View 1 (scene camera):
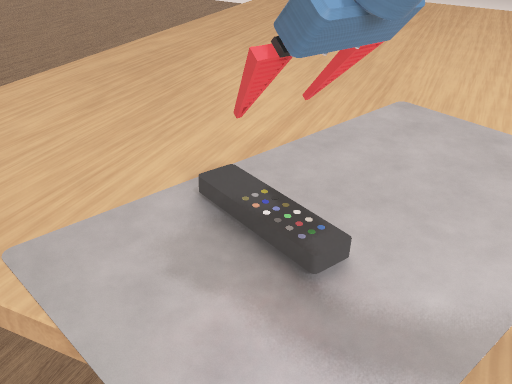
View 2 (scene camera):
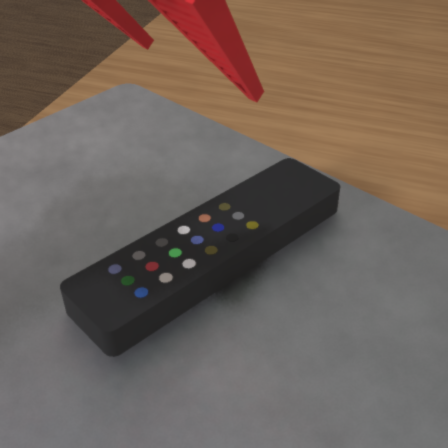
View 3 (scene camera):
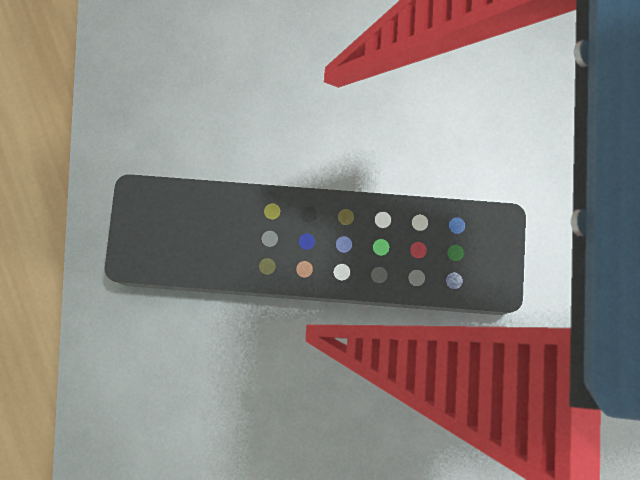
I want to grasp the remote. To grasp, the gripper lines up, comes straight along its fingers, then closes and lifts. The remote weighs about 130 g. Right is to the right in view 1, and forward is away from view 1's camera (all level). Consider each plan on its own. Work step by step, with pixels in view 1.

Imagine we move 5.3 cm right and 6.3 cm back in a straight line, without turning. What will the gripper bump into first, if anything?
Path of the gripper's tip: (273, 105) to (345, 137)
Height above the table: 12.0 cm to 12.0 cm
Nothing is in the way.
Answer: Nothing

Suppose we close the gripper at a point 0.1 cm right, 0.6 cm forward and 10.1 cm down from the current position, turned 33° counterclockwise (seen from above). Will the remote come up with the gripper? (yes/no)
Open fingertips: (257, 222) and (279, 186)
Their height above the table: 1.9 cm
Way in: clear.
The fingers overlap it by 0.3 cm from their tips.
They meet a corner or a slope.
That's too steep for friction to hold.
Answer: no

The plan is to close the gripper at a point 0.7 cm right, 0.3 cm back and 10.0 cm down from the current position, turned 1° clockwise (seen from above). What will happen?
Open fingertips: (244, 219) and (303, 196)
Their height above the table: 1.9 cm
Way in: clear.
The fingers overlap it by 0.2 cm from their tips.
Width at the pads: 4.6 cm
Once gripped, the pads press on it head-on.
Weight: about 130 g
Center of mass: (267, 211)
The pads can hold that.
Answer: It's held firmly, and lifts cleanly.

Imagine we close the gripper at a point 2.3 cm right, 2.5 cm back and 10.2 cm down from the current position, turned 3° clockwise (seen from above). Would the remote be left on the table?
Open fingertips: (262, 234) and (322, 210)
Their height above the table: 1.8 cm
Way in: clear.
The fingers overlap it by 0.4 cm from their tips.
Width at the pads: 4.7 cm
Once gripped, the pads press on it head-on.
Weight: about 130 g
Center of mass: (267, 211)
The pads can hold that.
Answer: No

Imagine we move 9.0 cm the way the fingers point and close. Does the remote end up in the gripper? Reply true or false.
Open fingertips: (201, 163) and (259, 145)
Their height above the table: 5.1 cm
Way in: clear.
Between the pads: nothing. They close 3.9 cm short of it.
Answer: false

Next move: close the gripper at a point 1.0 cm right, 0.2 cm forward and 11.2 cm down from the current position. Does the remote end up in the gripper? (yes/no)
Open fingertips: (247, 227) and (304, 203)
Their height above the table: 0.8 cm
Way in: clear.
The fingers overlap it by 1.7 cm from their tips.
Width at the pads: 4.7 cm
Once gripped, the pads press on it head-on.
Weight: about 130 g
Center of mass: (267, 211)
The pads can hold that.
Answer: yes

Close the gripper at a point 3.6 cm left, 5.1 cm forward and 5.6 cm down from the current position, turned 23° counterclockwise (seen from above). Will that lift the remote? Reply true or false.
Open fingertips: (213, 153) and (250, 128)
Their height above the table: 6.4 cm
Way in: clear.
Between the pads: nothing. They close 5.6 cm short of it.
Answer: false
